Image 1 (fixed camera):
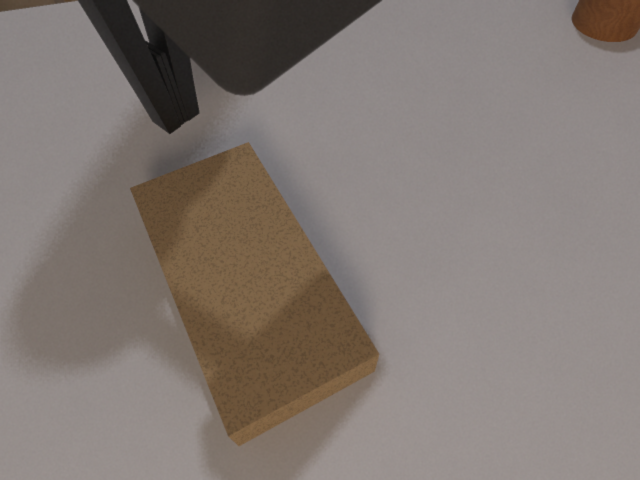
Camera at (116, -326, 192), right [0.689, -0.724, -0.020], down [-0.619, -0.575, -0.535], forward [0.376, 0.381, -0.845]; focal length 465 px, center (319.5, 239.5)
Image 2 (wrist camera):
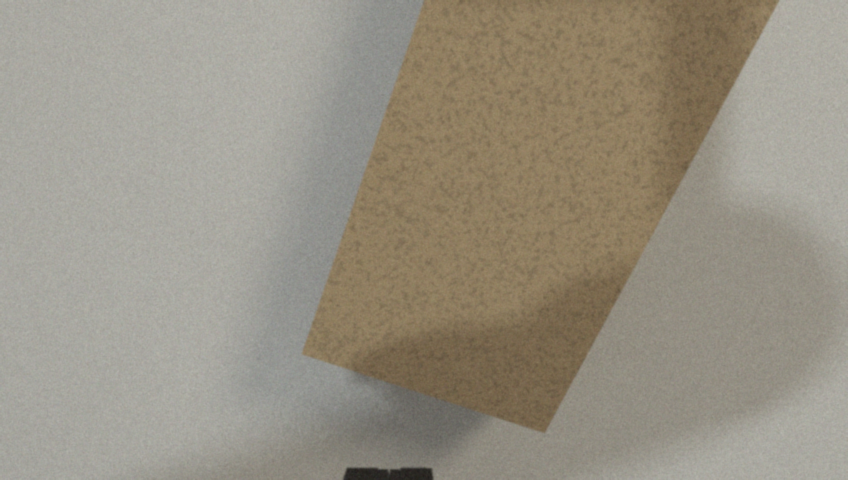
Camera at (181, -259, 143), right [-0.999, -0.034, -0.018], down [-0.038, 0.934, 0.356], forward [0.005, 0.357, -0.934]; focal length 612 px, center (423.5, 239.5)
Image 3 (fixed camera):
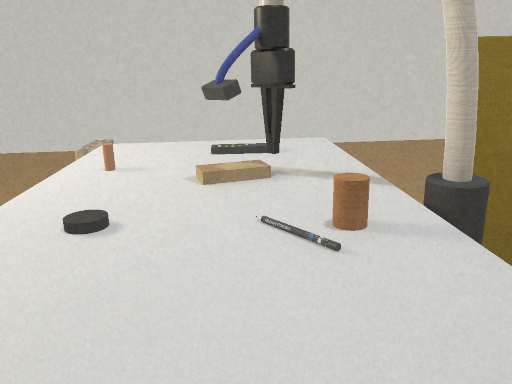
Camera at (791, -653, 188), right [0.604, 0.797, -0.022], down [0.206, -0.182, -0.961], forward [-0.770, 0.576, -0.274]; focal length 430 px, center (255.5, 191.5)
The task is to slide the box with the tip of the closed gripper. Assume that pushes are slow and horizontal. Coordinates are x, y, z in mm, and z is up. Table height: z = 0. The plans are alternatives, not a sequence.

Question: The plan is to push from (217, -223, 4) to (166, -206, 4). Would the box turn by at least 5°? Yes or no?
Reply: Yes

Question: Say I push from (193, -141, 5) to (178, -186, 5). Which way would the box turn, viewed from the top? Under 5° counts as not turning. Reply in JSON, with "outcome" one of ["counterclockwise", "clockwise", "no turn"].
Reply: {"outcome": "no turn"}

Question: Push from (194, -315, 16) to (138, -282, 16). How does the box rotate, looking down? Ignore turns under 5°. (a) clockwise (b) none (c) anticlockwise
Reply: a

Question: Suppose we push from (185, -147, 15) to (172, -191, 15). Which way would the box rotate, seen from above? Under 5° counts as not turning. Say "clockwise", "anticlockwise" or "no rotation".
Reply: no rotation

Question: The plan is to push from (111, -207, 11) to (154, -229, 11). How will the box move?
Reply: It slides along with almost no turn.

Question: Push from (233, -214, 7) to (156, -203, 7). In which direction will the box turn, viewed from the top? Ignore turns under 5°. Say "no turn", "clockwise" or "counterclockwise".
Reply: counterclockwise

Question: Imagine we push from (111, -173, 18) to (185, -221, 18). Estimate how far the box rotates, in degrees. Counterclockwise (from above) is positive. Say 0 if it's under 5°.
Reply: -41

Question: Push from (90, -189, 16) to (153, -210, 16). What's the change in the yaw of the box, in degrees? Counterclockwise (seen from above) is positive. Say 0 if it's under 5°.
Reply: -17

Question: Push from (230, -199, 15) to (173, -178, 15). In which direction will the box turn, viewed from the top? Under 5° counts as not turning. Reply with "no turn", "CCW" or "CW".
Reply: CCW

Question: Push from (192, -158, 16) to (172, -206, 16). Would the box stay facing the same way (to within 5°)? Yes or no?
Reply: Yes
